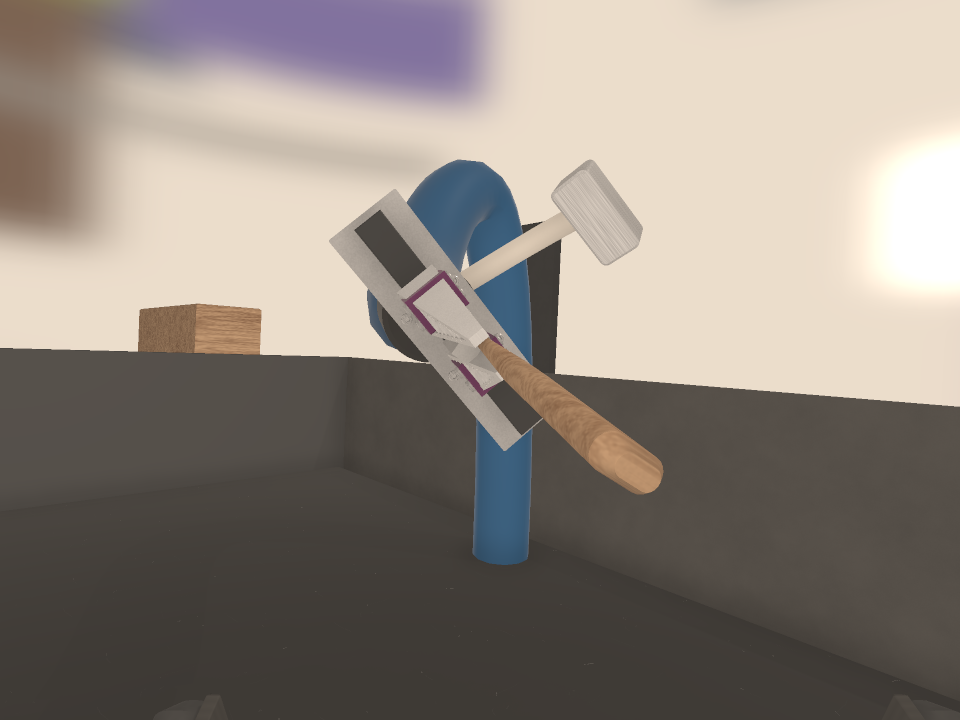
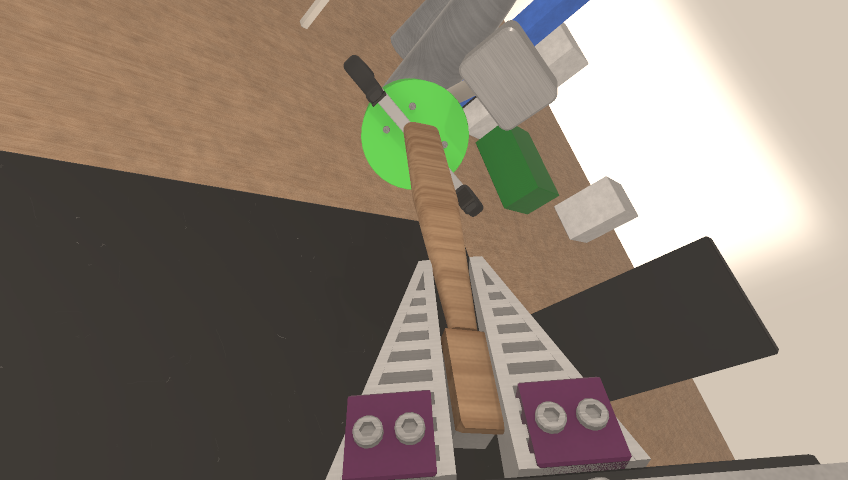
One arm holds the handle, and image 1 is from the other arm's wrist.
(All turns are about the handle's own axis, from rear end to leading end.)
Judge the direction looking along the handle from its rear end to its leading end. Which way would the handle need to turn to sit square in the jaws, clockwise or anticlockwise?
anticlockwise
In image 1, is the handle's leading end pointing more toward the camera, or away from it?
toward
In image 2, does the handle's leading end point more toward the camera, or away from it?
away
